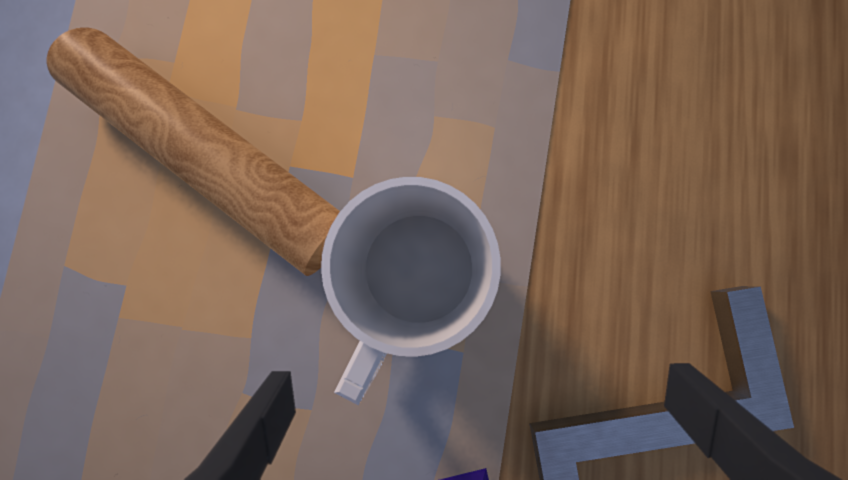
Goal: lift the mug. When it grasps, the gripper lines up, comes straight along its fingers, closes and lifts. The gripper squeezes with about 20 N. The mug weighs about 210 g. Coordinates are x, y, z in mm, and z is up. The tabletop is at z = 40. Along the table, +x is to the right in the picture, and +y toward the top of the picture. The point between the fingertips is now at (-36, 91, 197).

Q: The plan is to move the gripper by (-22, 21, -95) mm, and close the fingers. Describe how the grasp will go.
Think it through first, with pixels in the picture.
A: Open fingertips: (315, 292) and (506, 287)
Their height above the table: 62 mm
Way in: clear.
The fingers overlap it by 35 mm from their tips.
Width at the pads: 71 mm
Once gripped, the pads press on it about 10° from head-on.
Weight: about 210 g
Center of mass: (410, 278)
The pads can hold that.
Answer: It's held firmly, and lifts cleanly.
